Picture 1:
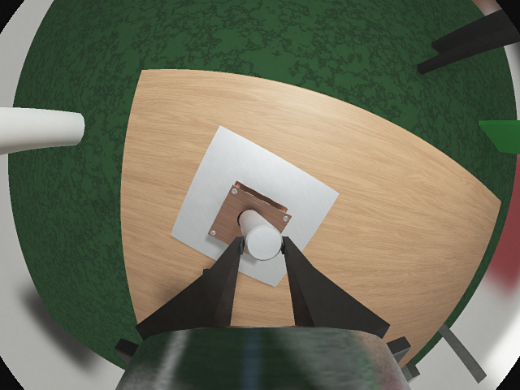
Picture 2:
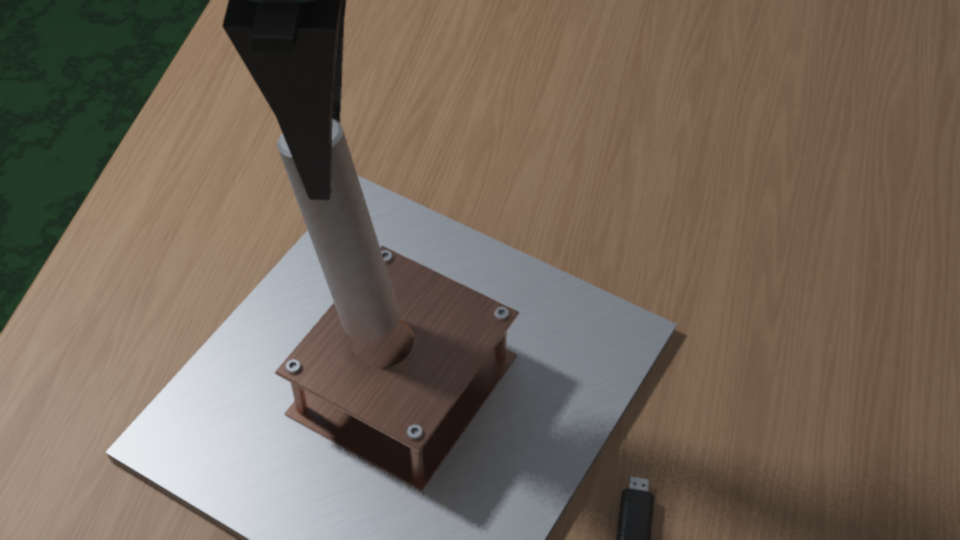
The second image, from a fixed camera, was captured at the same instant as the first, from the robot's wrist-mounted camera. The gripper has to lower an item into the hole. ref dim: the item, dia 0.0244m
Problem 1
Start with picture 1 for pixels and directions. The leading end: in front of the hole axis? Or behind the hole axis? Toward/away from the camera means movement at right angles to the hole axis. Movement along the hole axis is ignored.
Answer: in front
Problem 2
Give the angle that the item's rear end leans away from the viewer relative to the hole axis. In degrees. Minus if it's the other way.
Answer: -13
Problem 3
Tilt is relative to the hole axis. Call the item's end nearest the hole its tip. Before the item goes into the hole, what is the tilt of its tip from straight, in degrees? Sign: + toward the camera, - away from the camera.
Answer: -13°
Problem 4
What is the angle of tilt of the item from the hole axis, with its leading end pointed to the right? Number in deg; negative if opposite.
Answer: -7
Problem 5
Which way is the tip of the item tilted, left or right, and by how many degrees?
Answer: Left, 7 degrees
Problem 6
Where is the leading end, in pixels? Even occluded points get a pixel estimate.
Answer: (249,220)
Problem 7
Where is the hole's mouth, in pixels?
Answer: (248,220)
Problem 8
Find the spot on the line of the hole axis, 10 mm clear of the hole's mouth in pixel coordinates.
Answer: (247,223)
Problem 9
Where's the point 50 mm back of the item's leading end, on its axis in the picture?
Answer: (255,229)
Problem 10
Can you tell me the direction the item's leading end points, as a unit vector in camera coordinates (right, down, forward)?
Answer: [-0.15, -0.02, 0.99]
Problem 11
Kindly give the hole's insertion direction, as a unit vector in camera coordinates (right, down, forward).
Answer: [0.01, -0.21, 0.98]
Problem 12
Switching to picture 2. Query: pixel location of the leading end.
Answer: (372,321)
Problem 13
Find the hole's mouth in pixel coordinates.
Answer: (382,341)
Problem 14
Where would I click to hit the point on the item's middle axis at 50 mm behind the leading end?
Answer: (341,230)
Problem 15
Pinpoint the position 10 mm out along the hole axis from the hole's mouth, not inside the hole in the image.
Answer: (381,327)
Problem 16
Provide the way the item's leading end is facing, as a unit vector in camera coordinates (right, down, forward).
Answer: [0.18, 0.73, 0.66]
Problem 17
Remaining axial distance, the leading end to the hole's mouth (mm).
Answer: 10.2 mm
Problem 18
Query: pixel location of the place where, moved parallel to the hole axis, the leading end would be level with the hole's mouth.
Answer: (373,335)
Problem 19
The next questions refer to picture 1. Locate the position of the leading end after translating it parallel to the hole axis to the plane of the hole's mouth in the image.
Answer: (250,217)
